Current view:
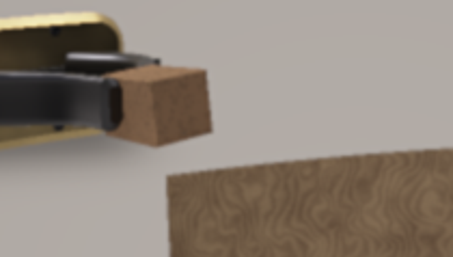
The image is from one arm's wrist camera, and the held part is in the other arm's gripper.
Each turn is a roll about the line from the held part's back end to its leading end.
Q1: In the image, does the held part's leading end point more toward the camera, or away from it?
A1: toward
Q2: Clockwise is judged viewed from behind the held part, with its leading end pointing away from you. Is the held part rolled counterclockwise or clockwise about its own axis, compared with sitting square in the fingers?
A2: clockwise
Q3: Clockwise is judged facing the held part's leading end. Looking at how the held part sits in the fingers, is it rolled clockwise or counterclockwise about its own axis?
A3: counterclockwise
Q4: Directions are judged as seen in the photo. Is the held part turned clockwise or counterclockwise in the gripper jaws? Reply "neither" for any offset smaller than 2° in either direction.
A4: counterclockwise
